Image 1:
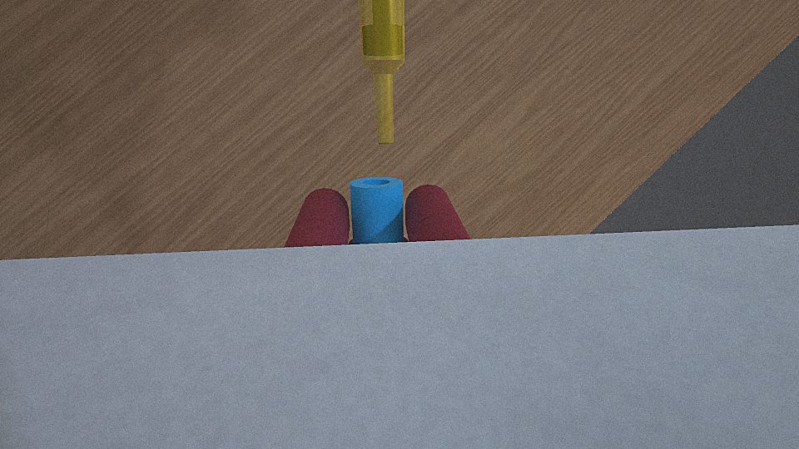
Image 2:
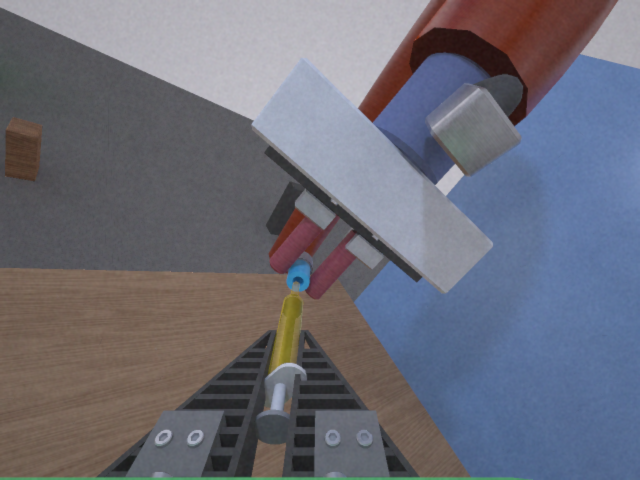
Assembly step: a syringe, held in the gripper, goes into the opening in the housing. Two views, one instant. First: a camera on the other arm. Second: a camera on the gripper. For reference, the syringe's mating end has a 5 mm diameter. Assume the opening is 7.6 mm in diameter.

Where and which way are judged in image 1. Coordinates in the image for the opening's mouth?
[376, 182]
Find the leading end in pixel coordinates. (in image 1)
[385, 143]
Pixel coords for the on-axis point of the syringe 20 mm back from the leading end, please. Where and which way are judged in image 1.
[383, 62]
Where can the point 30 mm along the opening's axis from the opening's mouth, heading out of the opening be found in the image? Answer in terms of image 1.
[372, 67]
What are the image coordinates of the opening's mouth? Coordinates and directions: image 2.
[297, 281]
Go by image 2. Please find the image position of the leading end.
[296, 284]
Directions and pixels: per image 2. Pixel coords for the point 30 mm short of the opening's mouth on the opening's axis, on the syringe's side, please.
[293, 308]
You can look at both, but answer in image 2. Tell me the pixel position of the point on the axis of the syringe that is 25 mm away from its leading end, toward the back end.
[292, 307]
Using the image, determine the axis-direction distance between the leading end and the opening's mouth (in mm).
11.1 mm
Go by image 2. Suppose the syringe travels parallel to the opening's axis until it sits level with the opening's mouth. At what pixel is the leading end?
[297, 276]
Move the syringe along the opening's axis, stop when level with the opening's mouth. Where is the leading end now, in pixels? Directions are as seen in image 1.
[386, 184]
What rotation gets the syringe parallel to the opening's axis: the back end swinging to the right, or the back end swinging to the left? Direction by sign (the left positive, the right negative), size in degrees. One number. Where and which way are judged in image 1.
0
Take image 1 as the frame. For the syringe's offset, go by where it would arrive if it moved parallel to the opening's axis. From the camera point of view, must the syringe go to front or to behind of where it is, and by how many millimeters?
To behind, 3.0 mm
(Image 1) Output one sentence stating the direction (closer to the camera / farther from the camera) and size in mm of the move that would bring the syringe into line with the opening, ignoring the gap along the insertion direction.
Move it 3.0 mm farther from the camera.
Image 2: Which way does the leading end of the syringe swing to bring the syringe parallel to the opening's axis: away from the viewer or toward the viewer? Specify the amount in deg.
0°
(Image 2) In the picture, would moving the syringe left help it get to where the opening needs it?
No
